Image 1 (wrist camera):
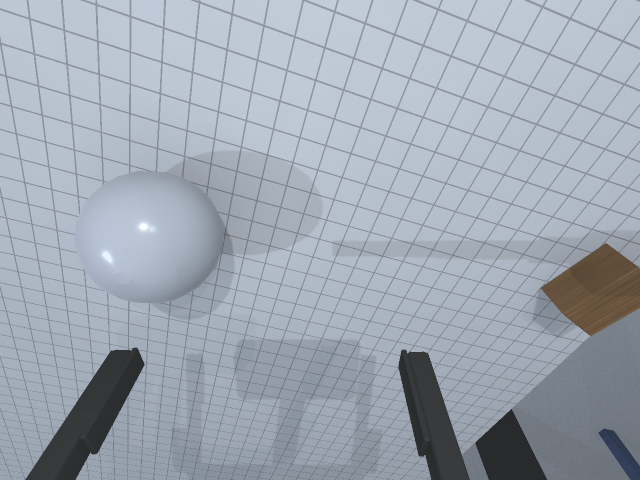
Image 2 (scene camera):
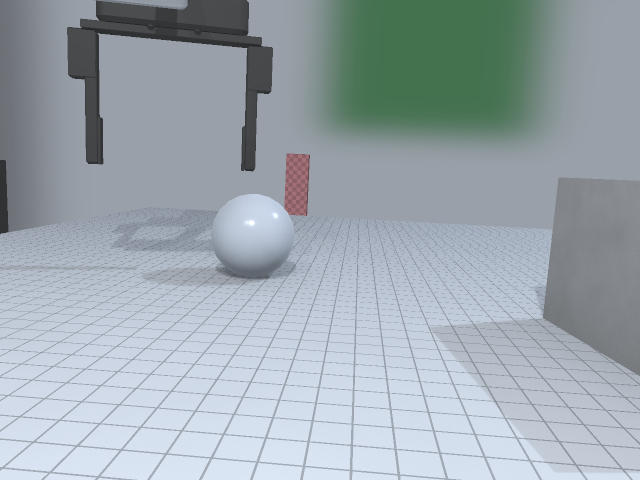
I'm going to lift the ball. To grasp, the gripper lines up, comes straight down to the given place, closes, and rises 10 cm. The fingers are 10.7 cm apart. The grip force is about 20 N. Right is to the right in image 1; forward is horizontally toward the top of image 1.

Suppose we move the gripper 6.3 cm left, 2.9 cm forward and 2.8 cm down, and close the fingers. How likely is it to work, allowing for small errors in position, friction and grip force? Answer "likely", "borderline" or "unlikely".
unlikely
